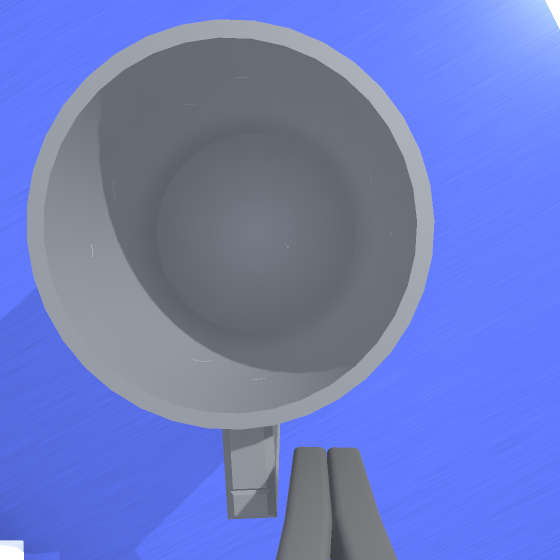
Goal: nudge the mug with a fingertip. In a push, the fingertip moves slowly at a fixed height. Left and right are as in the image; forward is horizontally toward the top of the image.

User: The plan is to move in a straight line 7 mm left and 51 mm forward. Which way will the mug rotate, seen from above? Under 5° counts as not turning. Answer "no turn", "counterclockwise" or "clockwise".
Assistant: counterclockwise

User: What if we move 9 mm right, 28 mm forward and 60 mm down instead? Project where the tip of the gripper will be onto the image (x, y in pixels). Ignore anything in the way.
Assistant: (338, 318)

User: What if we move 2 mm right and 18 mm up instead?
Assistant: (344, 514)

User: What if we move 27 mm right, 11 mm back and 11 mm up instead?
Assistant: (451, 544)

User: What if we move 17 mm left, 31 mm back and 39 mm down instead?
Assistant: (261, 509)
